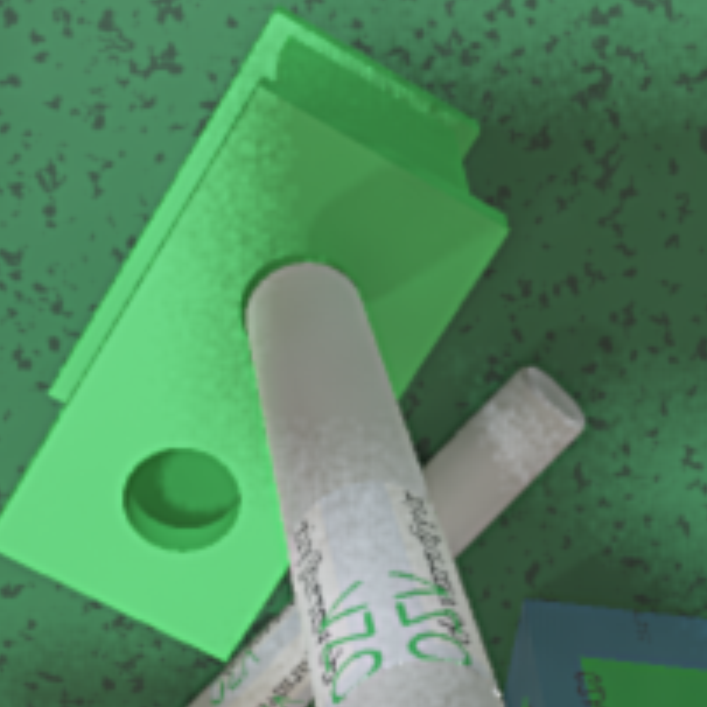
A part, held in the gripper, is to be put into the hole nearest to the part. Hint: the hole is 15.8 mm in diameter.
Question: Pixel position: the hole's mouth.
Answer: [301, 311]
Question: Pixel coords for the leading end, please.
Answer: [303, 313]
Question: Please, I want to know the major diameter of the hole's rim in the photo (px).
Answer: 122
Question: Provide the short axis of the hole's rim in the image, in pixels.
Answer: 112
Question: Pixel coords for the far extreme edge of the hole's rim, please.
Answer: [297, 367]
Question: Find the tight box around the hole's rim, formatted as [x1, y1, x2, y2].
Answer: [240, 254, 361, 366]
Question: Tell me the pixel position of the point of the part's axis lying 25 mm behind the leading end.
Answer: [328, 407]
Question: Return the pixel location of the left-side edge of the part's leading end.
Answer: [251, 312]
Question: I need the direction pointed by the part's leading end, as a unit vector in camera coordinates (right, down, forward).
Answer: [-0.20, -0.36, 0.91]
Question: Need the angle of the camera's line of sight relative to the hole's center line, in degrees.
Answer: 22
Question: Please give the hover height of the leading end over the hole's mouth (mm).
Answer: 7.8
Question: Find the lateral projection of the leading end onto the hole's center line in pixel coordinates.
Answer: [299, 334]
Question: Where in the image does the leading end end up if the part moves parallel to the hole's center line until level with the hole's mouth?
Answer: [305, 290]
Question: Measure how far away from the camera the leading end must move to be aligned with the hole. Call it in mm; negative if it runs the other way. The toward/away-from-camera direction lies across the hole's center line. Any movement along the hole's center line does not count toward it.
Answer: 2.9
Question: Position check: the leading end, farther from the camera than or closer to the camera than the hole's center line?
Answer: closer
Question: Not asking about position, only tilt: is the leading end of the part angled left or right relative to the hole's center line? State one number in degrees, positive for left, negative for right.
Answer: 8
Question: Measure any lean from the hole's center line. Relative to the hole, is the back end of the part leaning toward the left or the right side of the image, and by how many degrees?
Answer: Toward the right side, 8 degrees
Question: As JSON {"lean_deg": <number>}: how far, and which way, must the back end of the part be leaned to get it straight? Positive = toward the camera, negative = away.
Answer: {"lean_deg": 2}
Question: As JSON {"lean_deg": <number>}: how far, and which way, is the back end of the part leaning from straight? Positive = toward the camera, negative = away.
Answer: {"lean_deg": -2}
